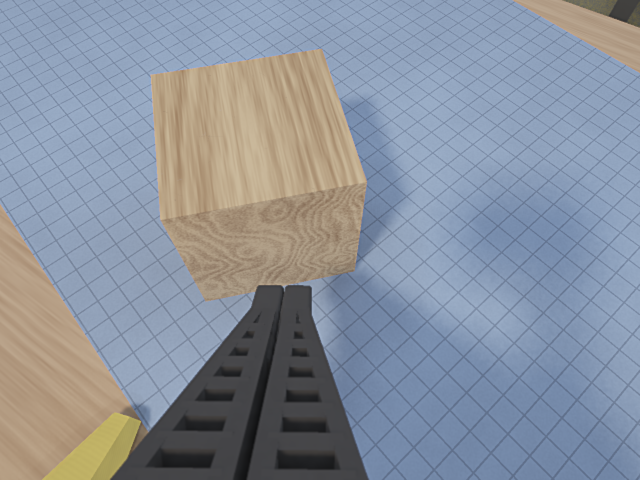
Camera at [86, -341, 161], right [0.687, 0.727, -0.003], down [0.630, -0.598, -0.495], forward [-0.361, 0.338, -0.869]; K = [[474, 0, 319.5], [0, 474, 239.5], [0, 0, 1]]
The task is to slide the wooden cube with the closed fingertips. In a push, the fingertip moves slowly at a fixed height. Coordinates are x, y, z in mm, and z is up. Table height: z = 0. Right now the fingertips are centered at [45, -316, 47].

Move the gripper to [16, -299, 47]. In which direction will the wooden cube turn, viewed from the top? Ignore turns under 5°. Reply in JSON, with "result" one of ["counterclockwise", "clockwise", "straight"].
{"result": "straight"}

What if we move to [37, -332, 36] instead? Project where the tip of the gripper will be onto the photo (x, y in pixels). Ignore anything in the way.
[224, 334]

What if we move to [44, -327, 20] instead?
[259, 356]
